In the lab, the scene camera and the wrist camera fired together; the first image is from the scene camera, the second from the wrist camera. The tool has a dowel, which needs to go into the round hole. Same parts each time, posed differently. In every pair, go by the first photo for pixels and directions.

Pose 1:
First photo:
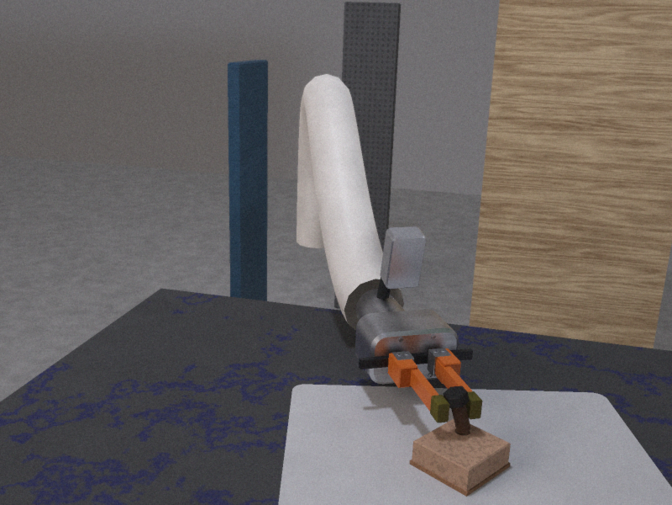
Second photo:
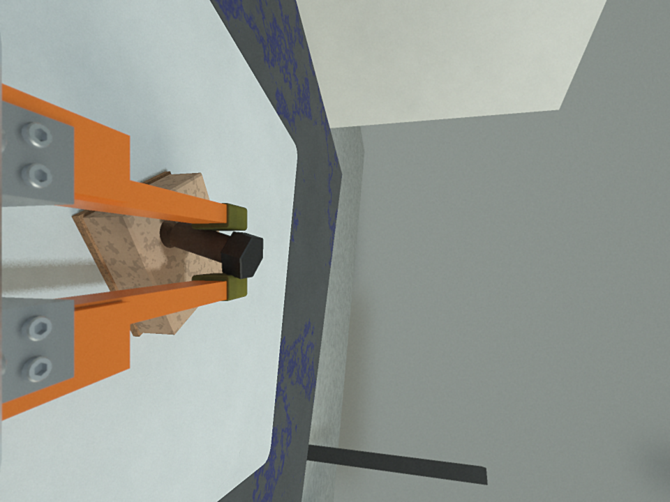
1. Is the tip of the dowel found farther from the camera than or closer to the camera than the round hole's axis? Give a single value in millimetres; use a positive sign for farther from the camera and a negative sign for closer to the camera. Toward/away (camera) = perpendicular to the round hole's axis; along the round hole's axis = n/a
-1.8
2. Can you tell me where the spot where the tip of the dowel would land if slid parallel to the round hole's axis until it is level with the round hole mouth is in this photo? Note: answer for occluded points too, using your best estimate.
(463, 432)

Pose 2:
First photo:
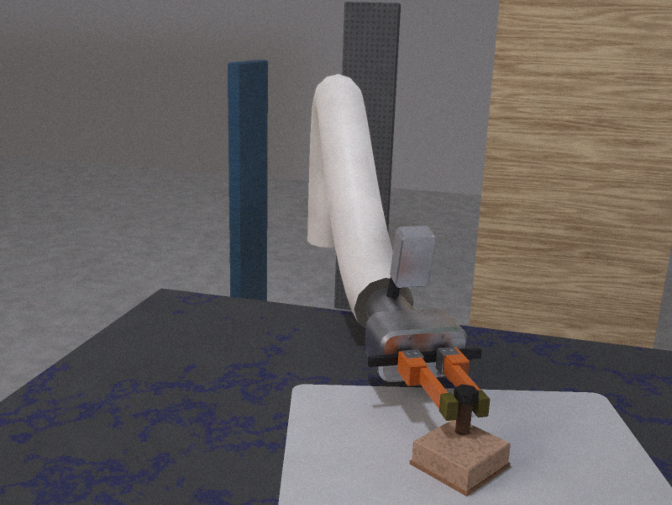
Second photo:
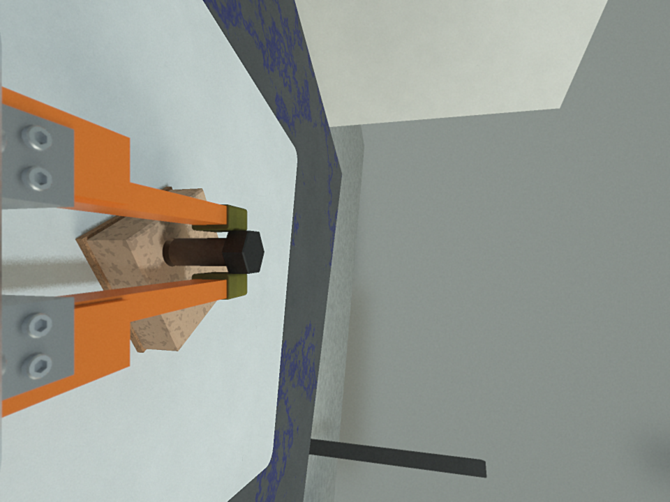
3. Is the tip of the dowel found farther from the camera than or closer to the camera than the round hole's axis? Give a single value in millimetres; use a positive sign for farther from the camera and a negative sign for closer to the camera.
0.0
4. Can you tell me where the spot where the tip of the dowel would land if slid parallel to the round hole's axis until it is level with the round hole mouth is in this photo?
(462, 431)

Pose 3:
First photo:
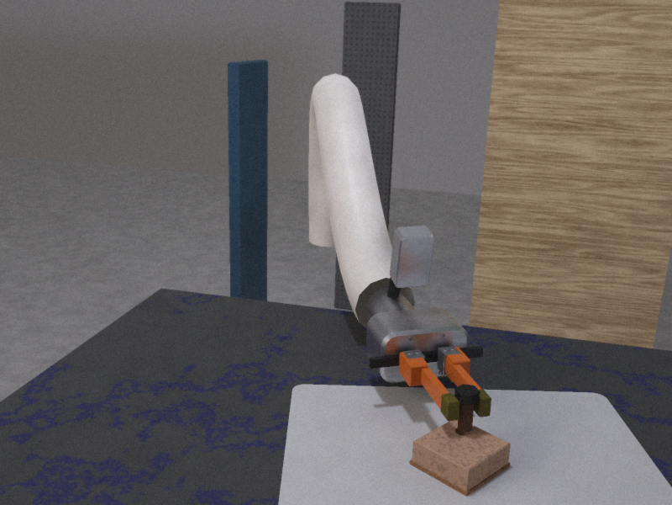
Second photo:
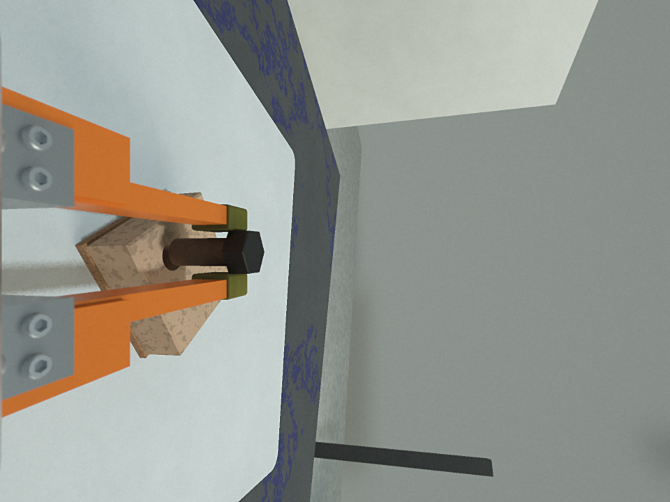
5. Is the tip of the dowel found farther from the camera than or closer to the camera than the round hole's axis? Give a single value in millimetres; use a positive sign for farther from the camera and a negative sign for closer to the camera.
0.8
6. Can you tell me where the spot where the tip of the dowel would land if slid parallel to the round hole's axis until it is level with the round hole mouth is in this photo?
(464, 431)

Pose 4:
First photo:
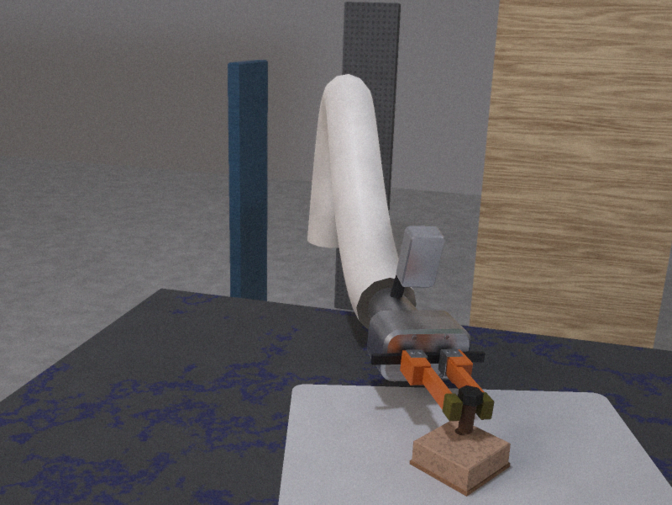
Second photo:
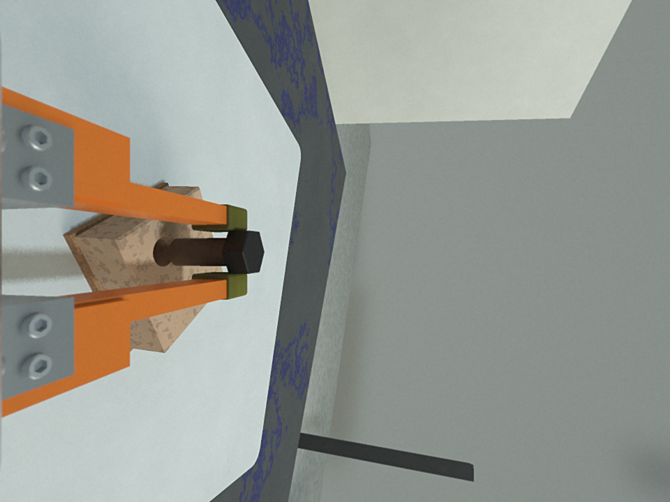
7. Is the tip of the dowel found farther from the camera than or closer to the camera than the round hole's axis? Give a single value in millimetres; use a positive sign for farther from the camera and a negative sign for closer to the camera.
-3.9
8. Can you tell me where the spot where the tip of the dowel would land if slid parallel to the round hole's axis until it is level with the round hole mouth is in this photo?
(464, 434)
